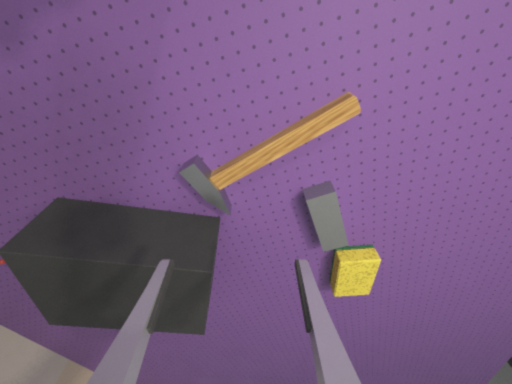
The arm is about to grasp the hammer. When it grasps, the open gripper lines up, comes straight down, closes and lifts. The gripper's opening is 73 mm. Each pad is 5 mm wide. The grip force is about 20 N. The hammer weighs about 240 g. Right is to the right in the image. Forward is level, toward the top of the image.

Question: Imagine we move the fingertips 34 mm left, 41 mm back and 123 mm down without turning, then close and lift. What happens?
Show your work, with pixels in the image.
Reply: Open fingertips: (181, 194) and (245, 195)
Their height above the table: 24 mm
Way in: clear.
Between the pads: nothing. They close 4 mm short of it.
Answer: The fingers miss it, and close on air.

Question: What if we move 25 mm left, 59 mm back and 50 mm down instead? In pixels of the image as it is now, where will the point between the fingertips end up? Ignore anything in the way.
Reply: (214, 257)

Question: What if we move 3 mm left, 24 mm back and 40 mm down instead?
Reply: (235, 239)
